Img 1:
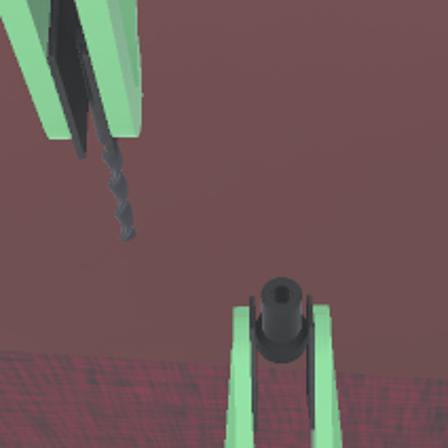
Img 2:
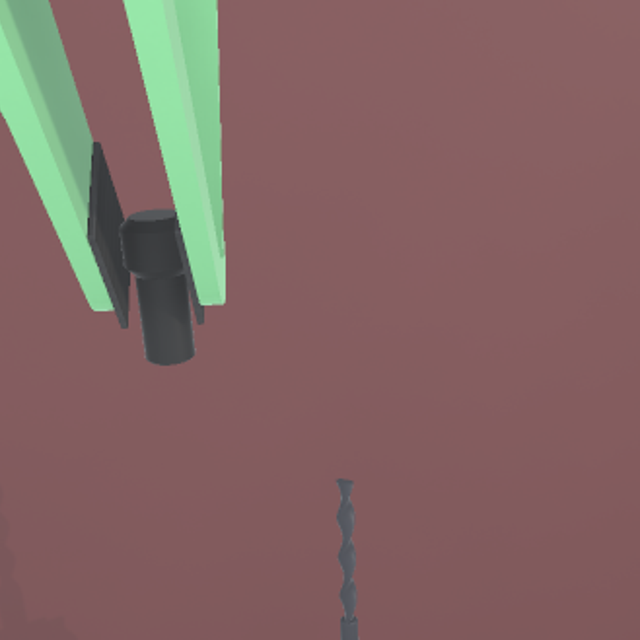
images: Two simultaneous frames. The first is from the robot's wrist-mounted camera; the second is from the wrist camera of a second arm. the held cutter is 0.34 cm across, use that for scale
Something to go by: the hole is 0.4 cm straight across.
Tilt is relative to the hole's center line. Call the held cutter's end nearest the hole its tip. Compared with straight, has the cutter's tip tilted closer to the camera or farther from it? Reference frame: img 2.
Closer to the camera.

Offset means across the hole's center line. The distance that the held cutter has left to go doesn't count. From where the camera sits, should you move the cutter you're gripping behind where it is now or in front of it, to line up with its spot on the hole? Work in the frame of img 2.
Behind

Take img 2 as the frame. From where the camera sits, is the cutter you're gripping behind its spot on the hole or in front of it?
In front

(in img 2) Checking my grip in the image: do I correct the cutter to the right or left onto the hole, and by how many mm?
Left, 28.2 mm

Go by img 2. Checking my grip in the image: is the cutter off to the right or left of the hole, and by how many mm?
Right, 28.2 mm

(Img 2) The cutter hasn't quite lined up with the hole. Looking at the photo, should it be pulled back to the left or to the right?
It should be pulled back to the left.
